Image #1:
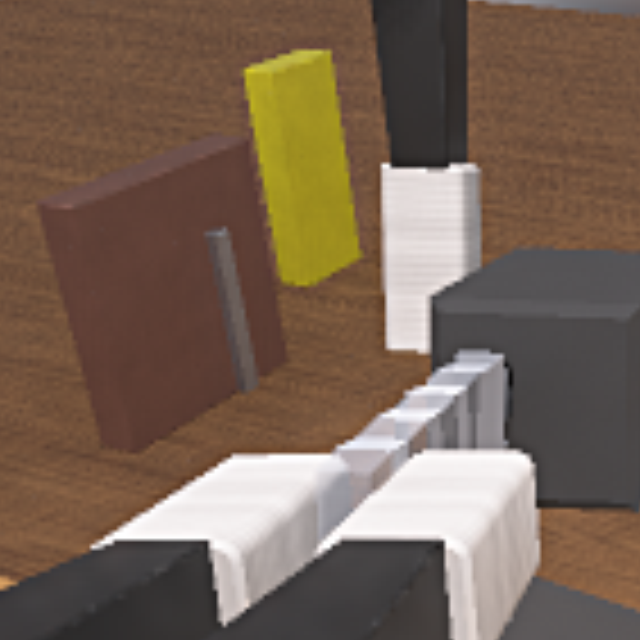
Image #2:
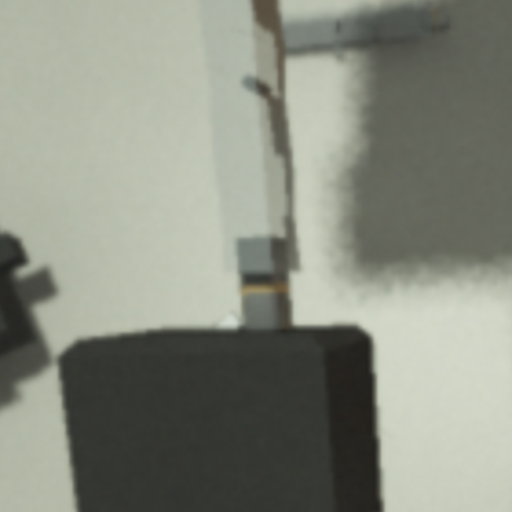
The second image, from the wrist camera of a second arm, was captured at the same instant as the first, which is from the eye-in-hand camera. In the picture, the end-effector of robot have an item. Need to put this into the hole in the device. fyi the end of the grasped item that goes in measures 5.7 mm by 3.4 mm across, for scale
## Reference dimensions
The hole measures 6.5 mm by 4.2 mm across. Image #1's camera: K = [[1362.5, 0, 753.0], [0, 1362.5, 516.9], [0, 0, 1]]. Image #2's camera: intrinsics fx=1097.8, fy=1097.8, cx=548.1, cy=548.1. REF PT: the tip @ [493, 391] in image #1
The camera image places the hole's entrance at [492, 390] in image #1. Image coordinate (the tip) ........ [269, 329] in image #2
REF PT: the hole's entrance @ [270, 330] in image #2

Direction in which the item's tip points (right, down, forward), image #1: [0.03, -0.29, 0.96]
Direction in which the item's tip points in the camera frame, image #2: [0.02, 0.97, 0.24]

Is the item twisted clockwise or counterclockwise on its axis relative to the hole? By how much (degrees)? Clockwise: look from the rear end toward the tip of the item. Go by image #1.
0°

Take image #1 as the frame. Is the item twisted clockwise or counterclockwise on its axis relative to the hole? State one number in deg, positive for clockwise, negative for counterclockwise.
0
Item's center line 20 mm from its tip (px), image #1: [447, 436]
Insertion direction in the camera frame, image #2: [0.02, 0.97, 0.24]
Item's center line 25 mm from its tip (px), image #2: [244, 29]
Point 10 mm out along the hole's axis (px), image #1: [470, 411]
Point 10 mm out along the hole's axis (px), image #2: [261, 215]
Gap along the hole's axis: 0 mm
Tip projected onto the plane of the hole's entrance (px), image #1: [494, 390]

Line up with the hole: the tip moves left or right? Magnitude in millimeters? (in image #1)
0 mm
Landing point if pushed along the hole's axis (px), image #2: [269, 330]
